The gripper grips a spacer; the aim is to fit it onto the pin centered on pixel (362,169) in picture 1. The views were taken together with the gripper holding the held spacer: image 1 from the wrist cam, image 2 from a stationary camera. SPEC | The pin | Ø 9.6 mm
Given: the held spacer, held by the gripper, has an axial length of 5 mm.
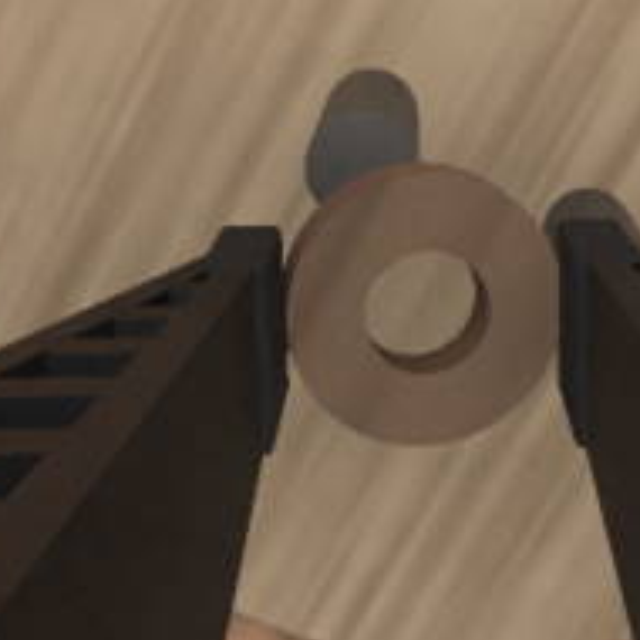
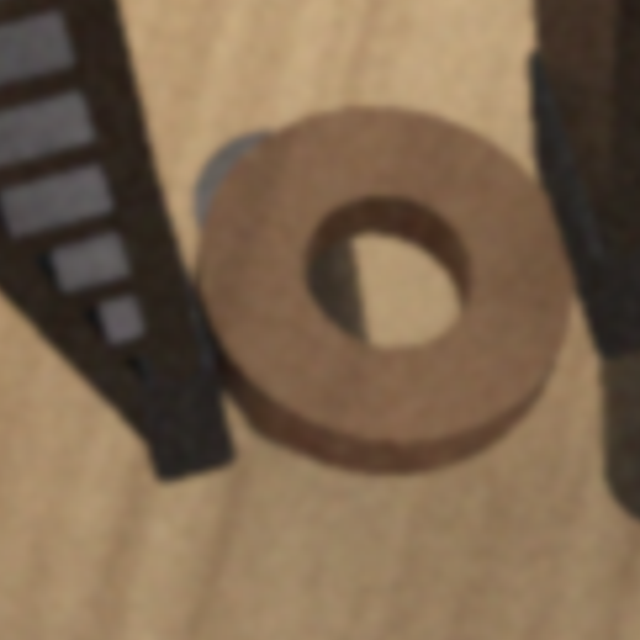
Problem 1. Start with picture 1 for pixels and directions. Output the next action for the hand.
Swing the spacer's back end 11 deg to the left, pivoting on its leading end. Shift the spacer 4.3 mm to the left and 10.3 mm toward the top of the picture. Then slide it straight on.
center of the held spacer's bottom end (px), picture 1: (414, 296)
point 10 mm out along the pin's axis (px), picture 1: (357, 194)
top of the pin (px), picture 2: (269, 198)
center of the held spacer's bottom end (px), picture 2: (377, 310)
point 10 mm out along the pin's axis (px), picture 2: (256, 126)
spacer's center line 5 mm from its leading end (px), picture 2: (387, 272)
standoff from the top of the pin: 2.3 mm
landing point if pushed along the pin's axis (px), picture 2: (379, 326)
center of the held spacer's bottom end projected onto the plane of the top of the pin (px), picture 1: (414, 288)
